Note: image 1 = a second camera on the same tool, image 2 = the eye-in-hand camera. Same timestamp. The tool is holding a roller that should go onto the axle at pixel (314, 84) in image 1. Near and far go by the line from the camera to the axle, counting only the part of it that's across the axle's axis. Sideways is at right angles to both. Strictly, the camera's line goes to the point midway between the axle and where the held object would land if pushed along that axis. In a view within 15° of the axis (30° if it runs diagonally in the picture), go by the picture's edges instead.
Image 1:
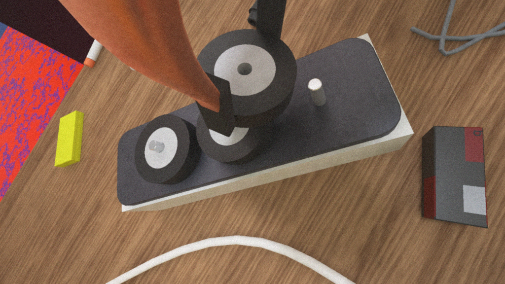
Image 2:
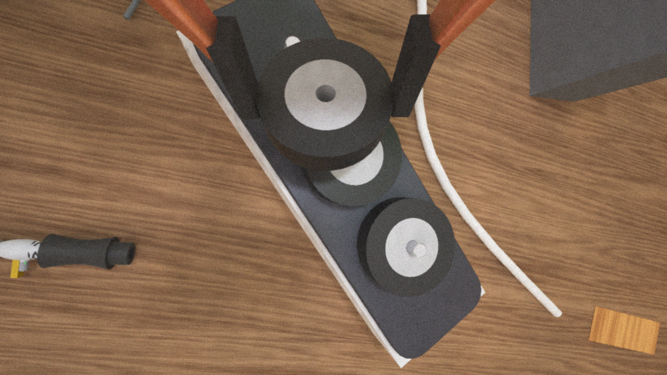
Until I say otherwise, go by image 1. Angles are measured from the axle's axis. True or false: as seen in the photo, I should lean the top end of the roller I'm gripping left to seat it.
True
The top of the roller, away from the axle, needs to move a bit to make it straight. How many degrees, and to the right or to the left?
21° to the left
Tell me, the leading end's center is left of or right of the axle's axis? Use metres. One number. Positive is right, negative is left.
-0.028
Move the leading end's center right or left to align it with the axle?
right
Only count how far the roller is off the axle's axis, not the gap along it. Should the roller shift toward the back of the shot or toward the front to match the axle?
Toward the front
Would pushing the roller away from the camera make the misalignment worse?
Yes
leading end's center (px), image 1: [246, 86]
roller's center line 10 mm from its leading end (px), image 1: [245, 73]
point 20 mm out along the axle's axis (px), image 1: [307, 60]
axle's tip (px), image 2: [293, 43]
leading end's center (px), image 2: [325, 114]
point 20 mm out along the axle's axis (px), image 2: [301, 15]
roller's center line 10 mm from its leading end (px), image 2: [325, 99]
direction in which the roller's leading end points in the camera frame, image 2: [-0.03, 0.30, 0.95]
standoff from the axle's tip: 0.009 m
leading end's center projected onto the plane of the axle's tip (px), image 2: [320, 119]
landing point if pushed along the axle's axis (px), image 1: [253, 93]
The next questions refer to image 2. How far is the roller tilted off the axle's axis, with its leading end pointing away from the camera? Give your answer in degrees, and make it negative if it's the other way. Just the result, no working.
-10
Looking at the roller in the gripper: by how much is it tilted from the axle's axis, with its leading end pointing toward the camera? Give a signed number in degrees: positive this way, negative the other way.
10
